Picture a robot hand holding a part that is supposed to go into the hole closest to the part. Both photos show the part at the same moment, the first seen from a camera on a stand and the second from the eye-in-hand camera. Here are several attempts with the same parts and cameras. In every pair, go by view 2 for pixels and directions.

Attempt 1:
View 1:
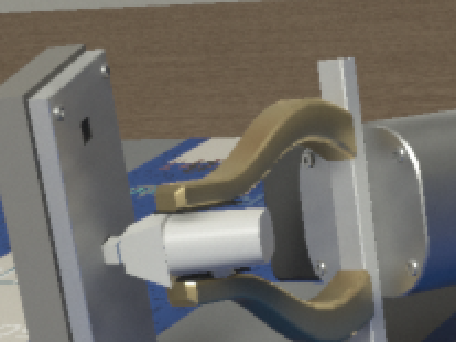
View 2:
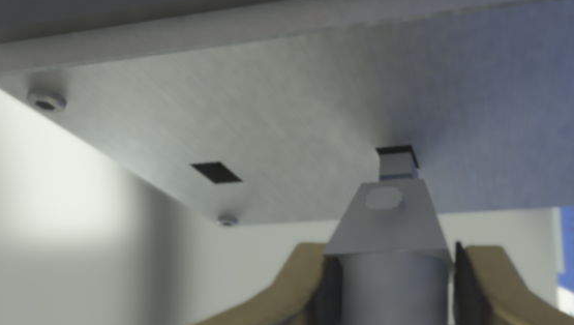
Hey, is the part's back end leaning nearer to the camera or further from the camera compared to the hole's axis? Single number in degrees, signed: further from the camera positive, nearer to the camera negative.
0
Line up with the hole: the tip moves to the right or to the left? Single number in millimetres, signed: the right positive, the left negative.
0
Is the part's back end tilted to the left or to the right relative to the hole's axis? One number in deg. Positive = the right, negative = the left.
0
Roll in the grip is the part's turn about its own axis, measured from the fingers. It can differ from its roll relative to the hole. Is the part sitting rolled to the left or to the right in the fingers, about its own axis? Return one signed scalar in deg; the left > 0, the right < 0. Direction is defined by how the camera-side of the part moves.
12

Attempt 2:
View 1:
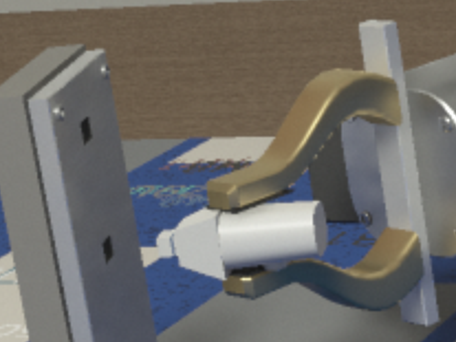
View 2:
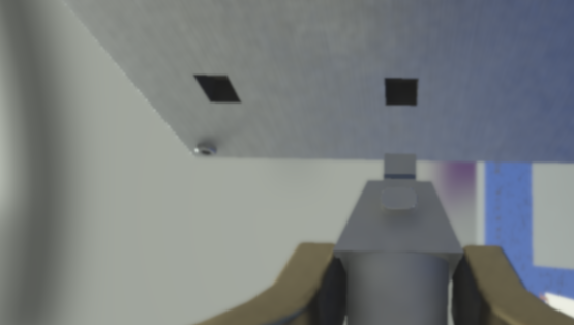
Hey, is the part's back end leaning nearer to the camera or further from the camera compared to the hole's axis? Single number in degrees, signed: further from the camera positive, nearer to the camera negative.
0
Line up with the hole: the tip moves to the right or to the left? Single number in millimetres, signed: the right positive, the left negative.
0
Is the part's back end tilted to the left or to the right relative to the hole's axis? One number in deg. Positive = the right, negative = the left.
0
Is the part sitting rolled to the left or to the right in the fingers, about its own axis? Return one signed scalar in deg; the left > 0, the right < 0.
0

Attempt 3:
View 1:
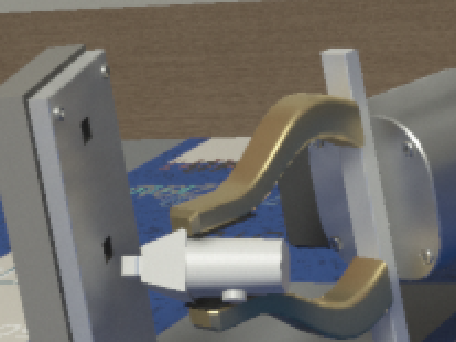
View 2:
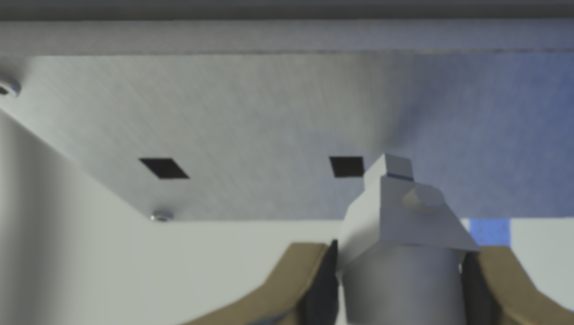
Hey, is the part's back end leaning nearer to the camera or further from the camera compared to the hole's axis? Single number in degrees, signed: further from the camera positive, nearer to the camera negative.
-3
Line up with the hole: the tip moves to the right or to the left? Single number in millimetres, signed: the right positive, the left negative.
-7
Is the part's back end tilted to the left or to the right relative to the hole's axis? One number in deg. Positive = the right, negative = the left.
5
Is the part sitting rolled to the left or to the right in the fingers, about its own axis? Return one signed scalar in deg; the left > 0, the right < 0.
-31

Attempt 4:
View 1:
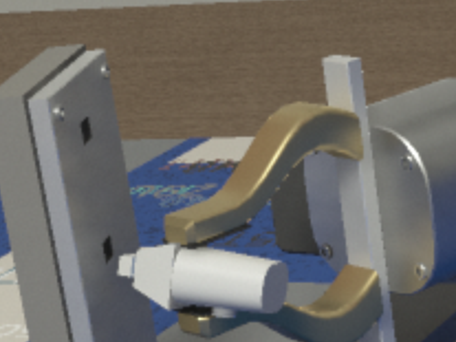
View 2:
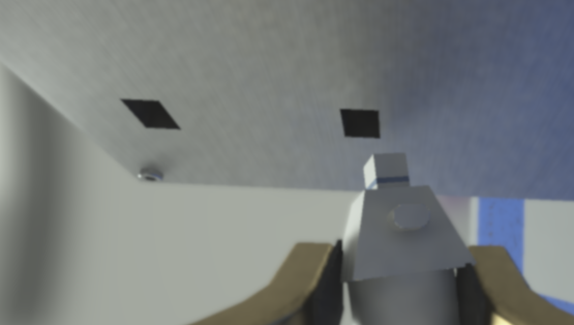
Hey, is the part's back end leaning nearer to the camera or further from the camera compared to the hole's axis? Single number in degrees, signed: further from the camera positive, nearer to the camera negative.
13
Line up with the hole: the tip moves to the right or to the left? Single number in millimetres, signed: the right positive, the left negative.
-4
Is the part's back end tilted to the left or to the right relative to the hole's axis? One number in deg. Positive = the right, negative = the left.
11
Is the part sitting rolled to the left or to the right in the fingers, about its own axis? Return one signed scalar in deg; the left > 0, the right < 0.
-16

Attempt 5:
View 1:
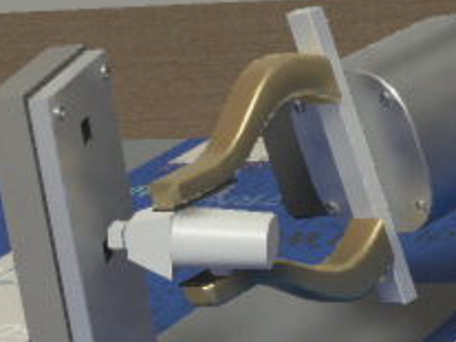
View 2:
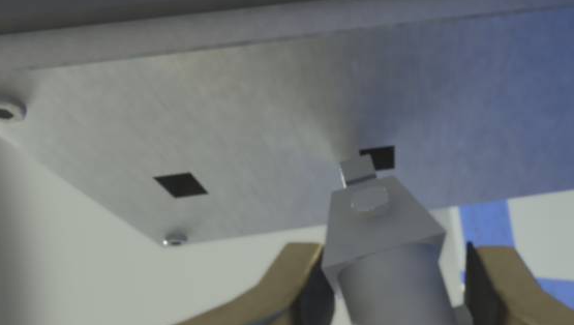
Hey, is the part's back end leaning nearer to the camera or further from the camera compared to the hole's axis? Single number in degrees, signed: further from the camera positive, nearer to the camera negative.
0
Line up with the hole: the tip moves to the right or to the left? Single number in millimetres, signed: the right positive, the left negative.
4
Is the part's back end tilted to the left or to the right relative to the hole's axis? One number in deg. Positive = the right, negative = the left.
8
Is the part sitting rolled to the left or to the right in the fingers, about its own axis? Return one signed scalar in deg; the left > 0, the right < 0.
0
